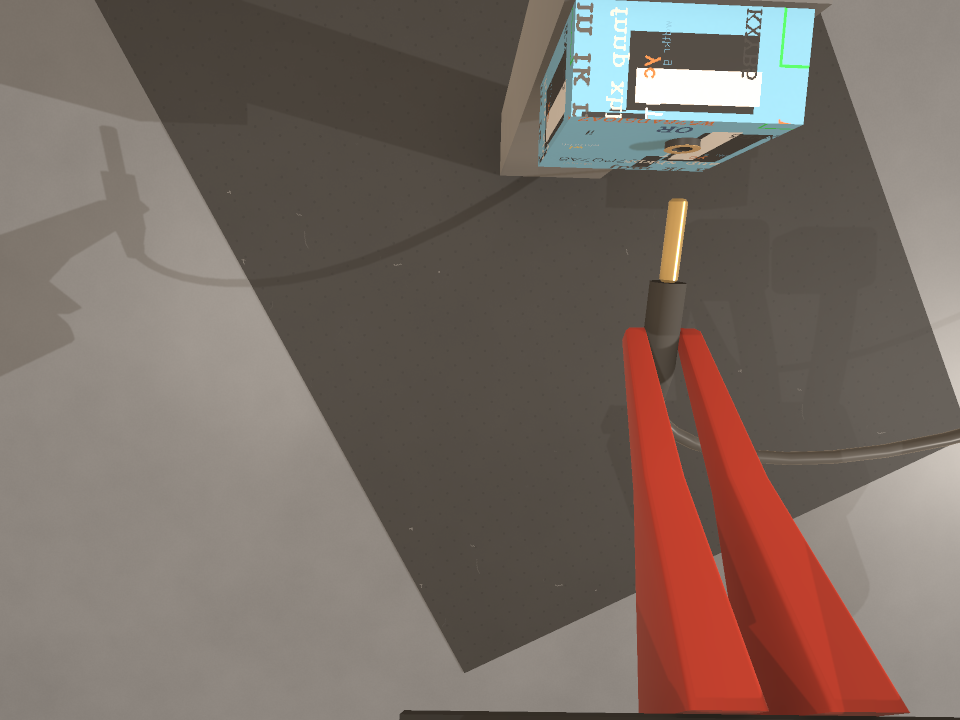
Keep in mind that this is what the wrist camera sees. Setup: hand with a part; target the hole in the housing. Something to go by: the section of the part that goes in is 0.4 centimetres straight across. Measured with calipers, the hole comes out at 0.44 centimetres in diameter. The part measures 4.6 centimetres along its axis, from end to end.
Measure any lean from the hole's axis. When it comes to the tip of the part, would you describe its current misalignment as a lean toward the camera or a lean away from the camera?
Toward

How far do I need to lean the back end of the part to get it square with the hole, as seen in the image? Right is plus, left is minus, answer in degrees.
3.2°

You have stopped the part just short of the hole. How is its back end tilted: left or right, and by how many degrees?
Left, 3.2°
